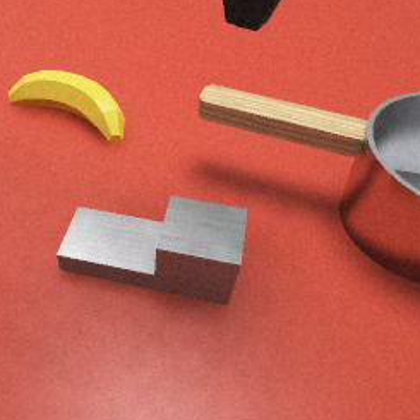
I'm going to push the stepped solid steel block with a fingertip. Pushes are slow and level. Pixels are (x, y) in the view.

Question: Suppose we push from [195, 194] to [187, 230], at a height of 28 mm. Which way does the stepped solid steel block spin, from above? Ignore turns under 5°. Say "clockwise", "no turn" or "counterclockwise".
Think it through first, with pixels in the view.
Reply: In the view, it goes mostly down.
The center of mass is at [168, 249]. Projected to the push's height, it's at [169, 238].
The push's line passes right of the center of mass.
Pushing down, right of the center of mass, turns it clockwise.
Answer: clockwise
